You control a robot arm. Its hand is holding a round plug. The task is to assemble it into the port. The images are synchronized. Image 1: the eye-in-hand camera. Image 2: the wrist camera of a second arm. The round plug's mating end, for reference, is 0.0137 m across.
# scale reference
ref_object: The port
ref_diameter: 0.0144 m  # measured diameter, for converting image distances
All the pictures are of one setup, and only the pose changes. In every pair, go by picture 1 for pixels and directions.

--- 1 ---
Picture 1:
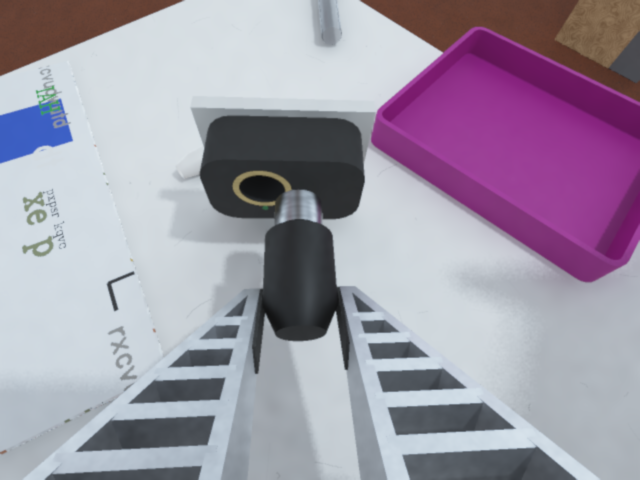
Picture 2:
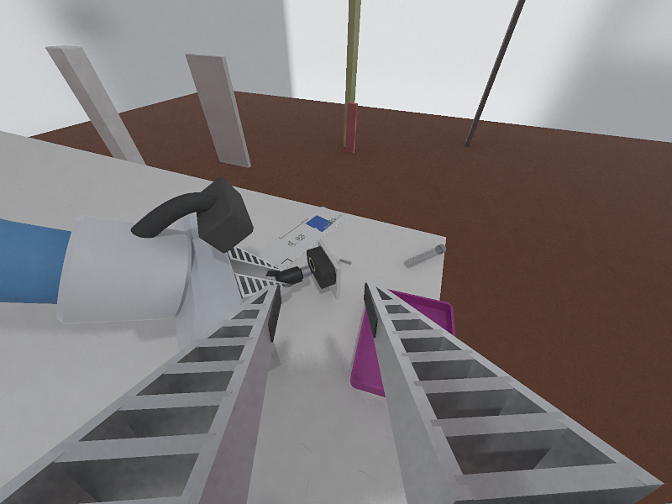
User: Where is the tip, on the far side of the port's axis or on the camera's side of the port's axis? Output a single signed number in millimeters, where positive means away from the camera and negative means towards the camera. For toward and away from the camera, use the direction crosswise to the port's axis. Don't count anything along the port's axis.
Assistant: -5
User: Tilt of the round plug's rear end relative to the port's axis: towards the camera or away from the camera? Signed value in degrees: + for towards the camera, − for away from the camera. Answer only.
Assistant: 3.8
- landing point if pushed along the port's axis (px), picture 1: (298, 182)

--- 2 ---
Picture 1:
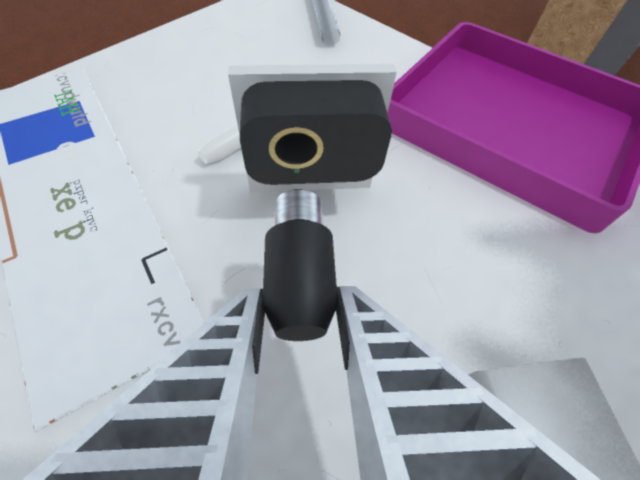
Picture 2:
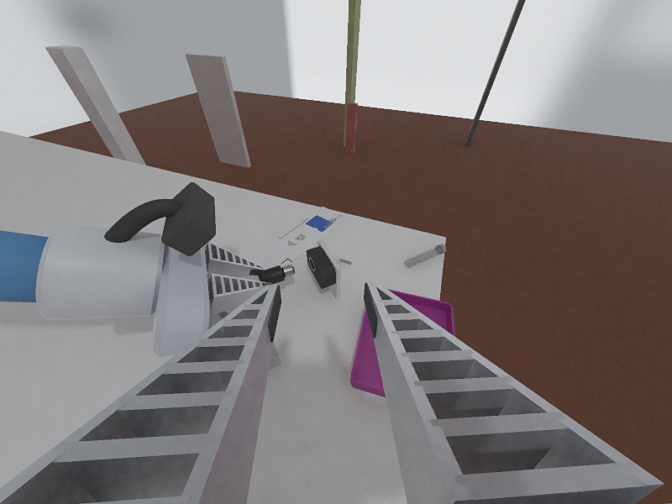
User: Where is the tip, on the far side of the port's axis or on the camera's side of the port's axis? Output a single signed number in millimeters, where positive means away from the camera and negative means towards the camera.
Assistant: -2
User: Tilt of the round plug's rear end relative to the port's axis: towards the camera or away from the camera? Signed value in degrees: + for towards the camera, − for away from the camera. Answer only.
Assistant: -0.9
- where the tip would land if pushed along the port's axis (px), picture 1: (294, 145)

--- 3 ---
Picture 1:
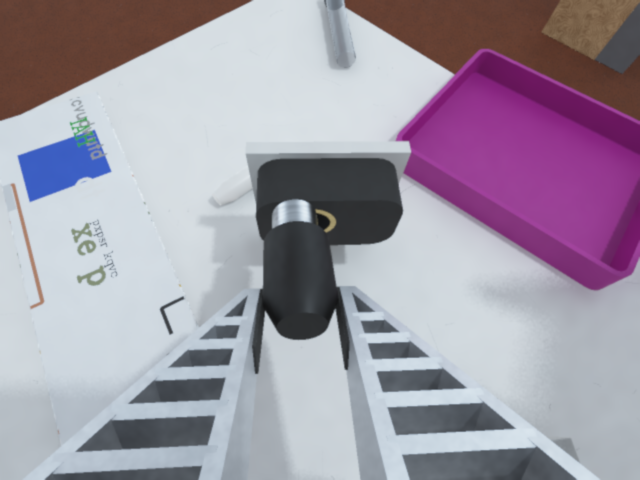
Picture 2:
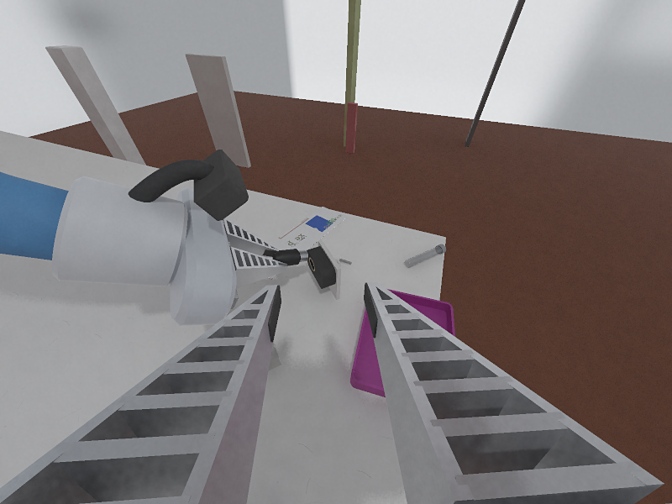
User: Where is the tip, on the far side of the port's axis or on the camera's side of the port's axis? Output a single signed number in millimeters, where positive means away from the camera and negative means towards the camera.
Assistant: -12
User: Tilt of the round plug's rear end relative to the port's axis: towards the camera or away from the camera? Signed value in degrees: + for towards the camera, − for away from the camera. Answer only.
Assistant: 16.4
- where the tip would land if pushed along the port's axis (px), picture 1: (294, 203)

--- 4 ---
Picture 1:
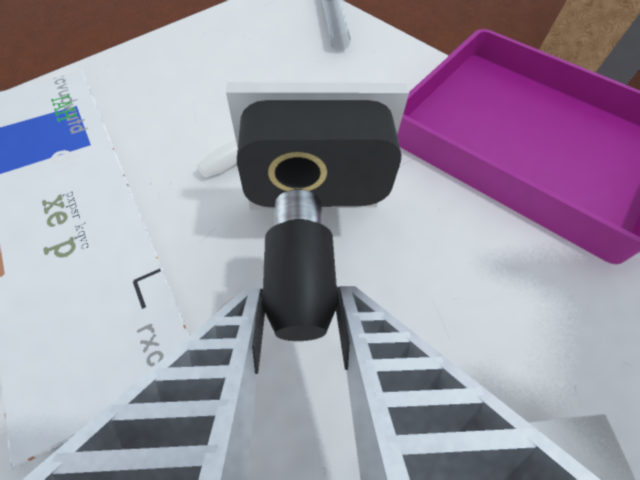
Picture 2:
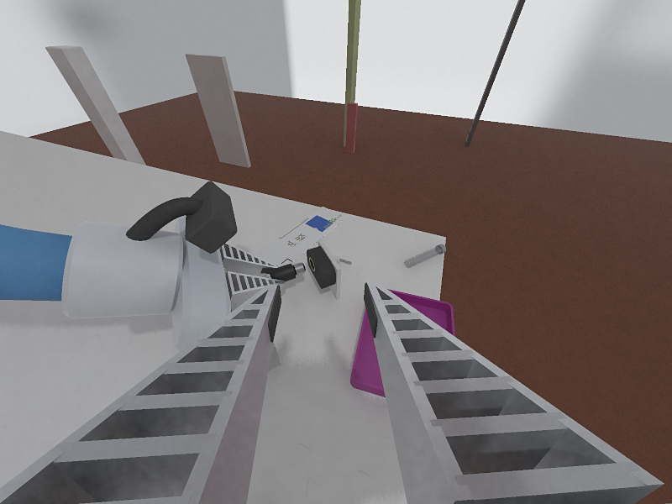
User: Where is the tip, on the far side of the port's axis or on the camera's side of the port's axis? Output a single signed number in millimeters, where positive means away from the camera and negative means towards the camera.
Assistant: 0
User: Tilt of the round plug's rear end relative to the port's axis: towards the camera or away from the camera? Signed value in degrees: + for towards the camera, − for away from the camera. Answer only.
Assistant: 0.0
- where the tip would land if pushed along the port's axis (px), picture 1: (297, 173)

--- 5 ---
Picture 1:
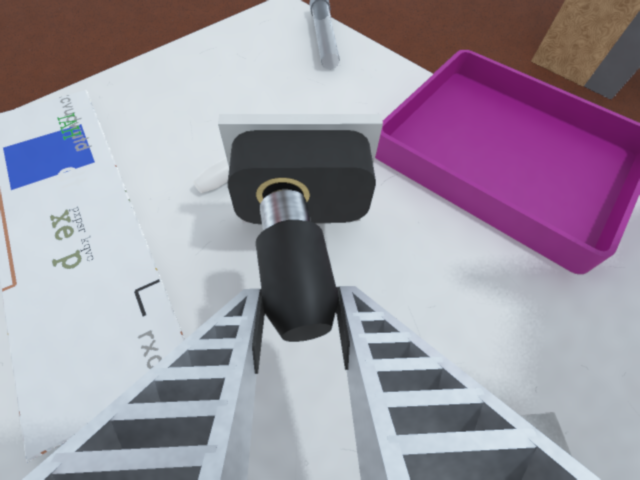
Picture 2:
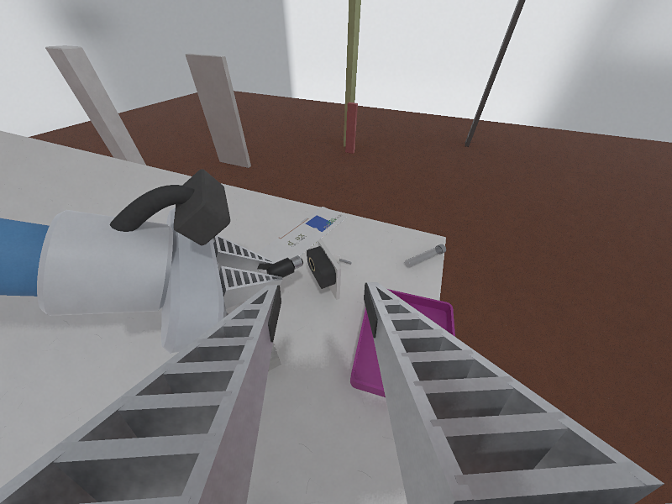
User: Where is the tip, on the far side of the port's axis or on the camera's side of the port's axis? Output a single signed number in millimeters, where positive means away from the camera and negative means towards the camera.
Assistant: -14
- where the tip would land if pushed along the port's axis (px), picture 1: (282, 168)
